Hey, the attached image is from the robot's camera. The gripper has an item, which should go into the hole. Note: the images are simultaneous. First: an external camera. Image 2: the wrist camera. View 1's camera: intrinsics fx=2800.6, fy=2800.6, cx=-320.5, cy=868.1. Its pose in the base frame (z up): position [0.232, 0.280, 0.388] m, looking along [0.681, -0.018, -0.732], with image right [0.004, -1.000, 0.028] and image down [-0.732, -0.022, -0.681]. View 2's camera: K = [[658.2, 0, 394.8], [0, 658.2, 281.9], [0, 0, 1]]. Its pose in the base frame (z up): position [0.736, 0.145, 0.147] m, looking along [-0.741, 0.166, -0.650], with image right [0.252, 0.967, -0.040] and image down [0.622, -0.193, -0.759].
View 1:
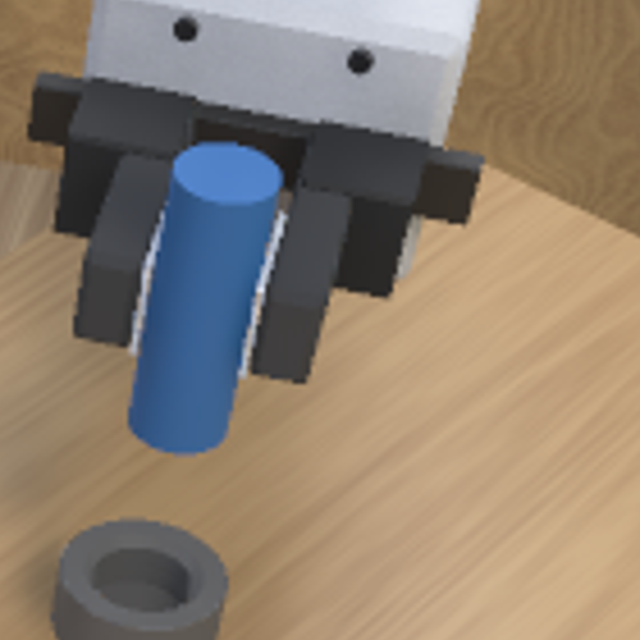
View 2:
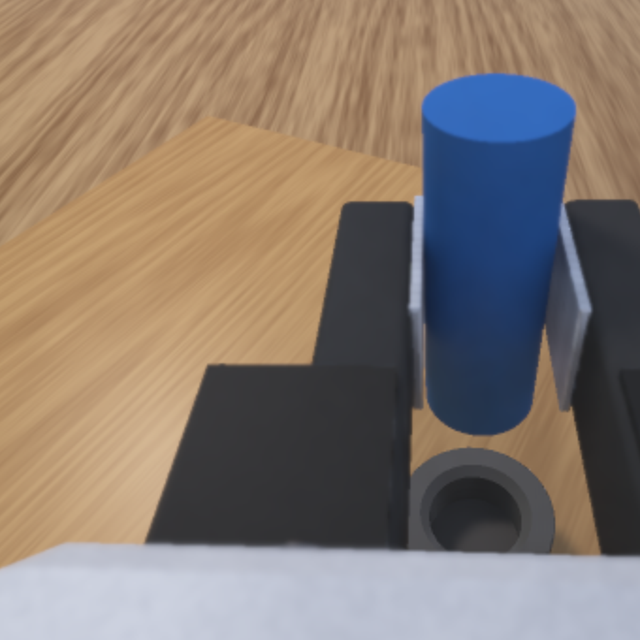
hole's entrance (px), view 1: (143, 572)
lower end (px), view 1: (177, 423)
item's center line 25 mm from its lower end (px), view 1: (198, 316)
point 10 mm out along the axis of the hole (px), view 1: (151, 534)
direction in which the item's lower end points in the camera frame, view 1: [-0.03, 0.68, 0.73]
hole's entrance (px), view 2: (475, 512)
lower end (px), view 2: (479, 392)
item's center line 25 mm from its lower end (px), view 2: (485, 288)
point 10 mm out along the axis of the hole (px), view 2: (477, 486)
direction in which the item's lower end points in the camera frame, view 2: [0.04, 0.76, 0.65]
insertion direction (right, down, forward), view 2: [0.04, 0.76, 0.65]
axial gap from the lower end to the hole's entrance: 39.2 mm
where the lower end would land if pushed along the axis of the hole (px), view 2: (471, 507)
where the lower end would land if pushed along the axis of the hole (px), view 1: (147, 576)

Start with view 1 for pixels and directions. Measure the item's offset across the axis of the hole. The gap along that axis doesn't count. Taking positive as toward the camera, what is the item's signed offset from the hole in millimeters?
+1.1 mm

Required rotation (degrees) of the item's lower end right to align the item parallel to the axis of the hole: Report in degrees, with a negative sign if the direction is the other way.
0

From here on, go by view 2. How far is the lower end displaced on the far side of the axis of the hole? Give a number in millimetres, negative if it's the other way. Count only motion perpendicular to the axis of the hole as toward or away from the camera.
1.0

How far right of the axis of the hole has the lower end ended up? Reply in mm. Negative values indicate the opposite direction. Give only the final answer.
-0.9
